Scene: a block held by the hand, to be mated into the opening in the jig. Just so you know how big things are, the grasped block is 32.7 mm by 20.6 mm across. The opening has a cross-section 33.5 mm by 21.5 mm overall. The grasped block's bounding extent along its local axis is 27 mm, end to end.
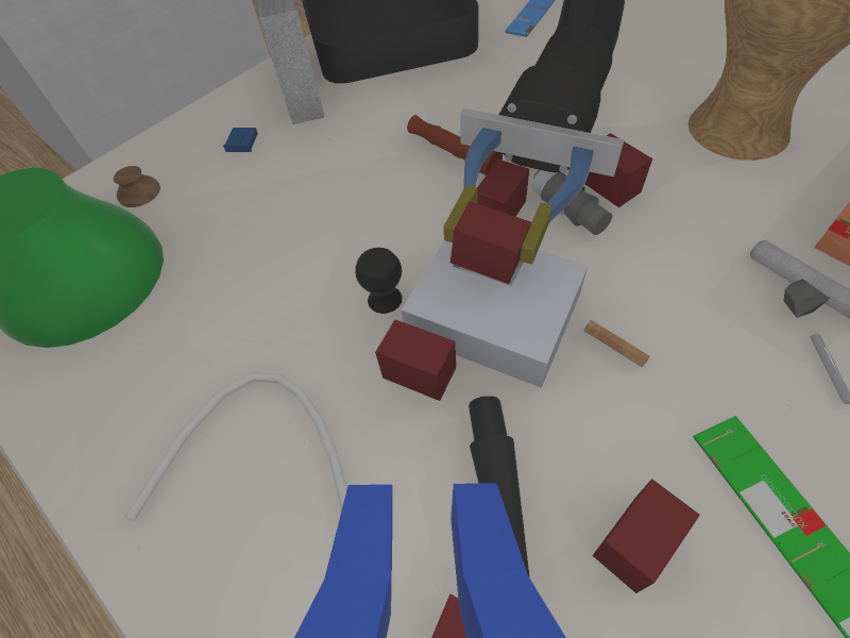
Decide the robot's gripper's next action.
Swing the block's back end 6° left and 2° farther from the camera, pivoting on its bottom. Turn it 3° clockwise, as seen from its back end. Shift the block 1.8 mm right and 1.3 mm farther from the camera. Then push it straight in.

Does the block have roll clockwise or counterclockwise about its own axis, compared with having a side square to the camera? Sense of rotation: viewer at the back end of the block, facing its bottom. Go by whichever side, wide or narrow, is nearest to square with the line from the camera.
Clockwise

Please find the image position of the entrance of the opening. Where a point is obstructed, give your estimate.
(489, 261)

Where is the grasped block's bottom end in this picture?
(485, 259)

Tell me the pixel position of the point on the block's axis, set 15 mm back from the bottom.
(489, 241)

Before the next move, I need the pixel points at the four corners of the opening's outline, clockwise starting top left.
(468, 238), (526, 256), (511, 286), (452, 266)

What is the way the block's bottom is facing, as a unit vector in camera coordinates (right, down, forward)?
[-0.04, 0.52, 0.85]

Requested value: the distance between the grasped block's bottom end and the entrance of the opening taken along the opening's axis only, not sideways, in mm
2.9

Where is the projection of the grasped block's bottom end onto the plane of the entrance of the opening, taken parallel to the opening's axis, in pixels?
(485, 263)
